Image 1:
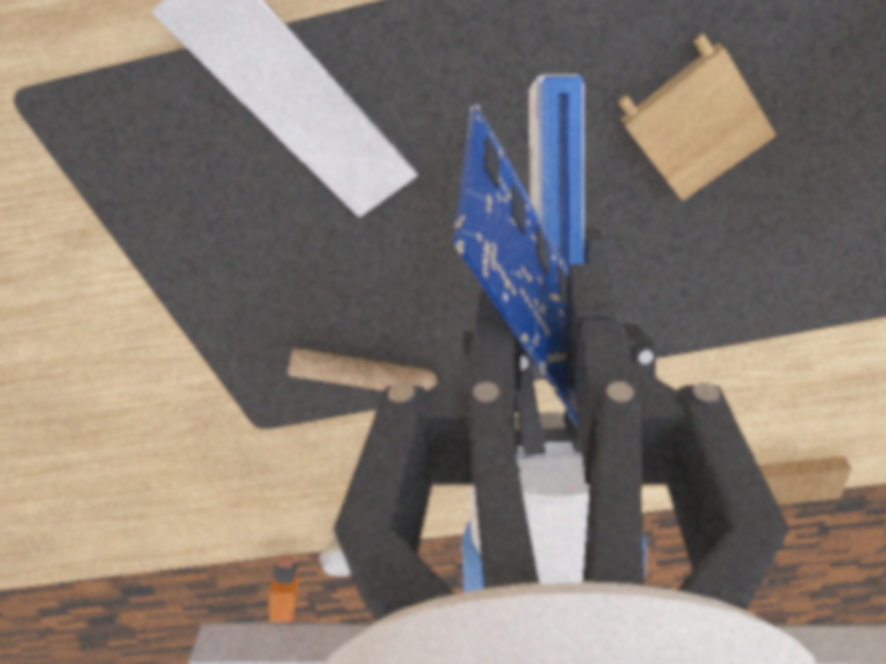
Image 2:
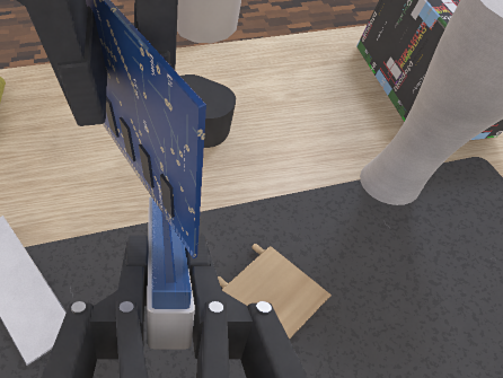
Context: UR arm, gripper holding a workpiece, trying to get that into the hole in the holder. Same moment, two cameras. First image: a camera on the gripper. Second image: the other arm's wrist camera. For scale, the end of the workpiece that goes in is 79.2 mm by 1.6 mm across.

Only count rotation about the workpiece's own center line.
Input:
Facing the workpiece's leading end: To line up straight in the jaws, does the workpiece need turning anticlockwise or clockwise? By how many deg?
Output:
anticlockwise, 26.1°
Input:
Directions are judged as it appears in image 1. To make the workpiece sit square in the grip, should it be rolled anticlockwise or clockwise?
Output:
clockwise
